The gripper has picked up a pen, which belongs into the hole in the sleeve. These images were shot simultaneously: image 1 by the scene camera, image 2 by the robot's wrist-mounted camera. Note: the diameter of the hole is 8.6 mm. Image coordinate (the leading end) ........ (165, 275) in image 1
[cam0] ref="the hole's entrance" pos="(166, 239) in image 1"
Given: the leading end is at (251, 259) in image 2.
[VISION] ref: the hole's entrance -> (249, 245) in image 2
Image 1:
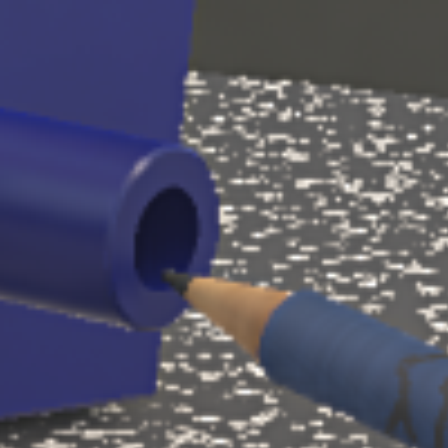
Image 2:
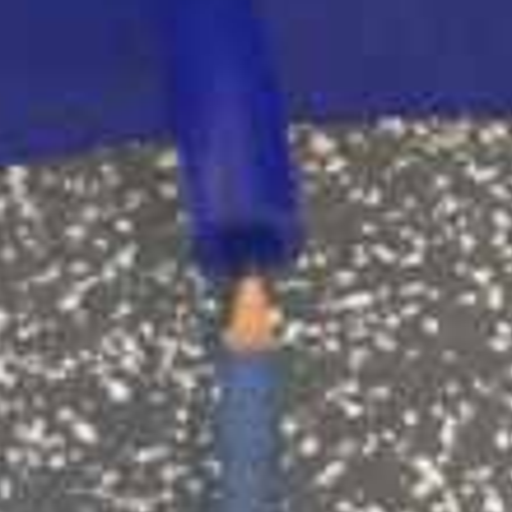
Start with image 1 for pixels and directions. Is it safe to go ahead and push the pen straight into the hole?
No. Tilt the pen's back end 10 degrees up in the image and 6 degrees away from the camera, pivoting on its leading end. Shift the pen 0.003 m up in the image and 0.001 m toward the camera. Then guide it straight in.
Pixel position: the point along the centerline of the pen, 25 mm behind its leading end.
(389, 381)
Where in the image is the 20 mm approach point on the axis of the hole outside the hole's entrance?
(371, 283)
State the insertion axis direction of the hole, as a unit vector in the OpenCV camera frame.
[-0.84, -0.16, 0.53]
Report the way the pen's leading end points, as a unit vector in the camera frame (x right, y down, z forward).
[-0.73, -0.31, 0.60]
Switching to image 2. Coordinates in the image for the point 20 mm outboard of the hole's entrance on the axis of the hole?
(270, 373)
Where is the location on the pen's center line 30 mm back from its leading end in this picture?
(251, 471)
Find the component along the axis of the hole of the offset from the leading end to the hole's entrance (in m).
0.000 m
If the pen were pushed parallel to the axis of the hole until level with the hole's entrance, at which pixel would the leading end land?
(251, 258)
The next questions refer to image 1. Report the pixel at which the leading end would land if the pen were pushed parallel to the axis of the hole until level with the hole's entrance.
(163, 275)
